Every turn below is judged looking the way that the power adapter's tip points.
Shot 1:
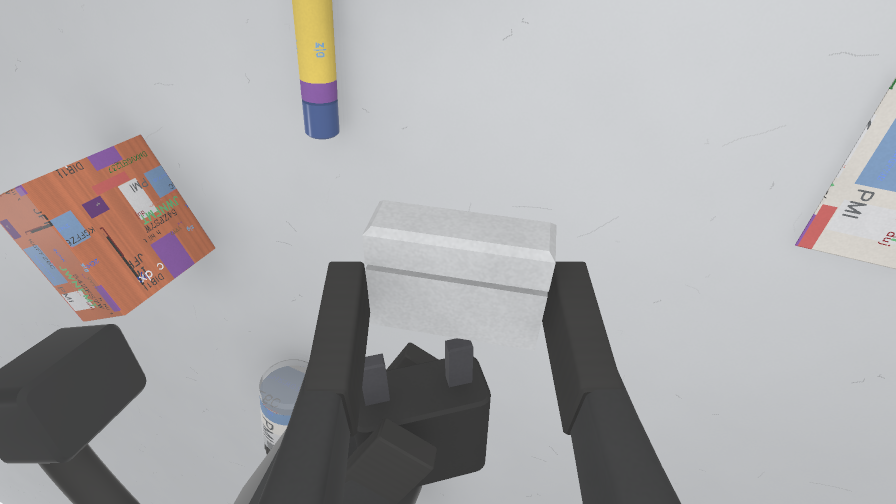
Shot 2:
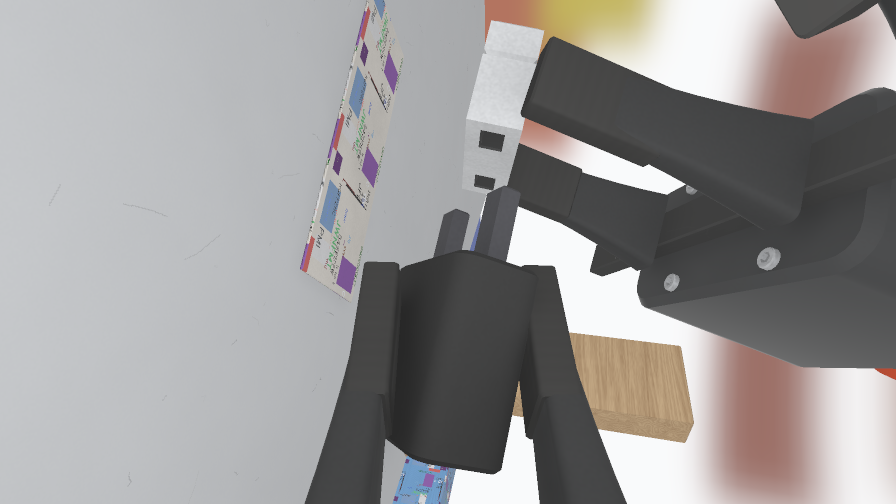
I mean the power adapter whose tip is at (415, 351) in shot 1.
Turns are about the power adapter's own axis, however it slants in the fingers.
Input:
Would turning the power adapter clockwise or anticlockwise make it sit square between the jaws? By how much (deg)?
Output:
Anticlockwise, 22 degrees
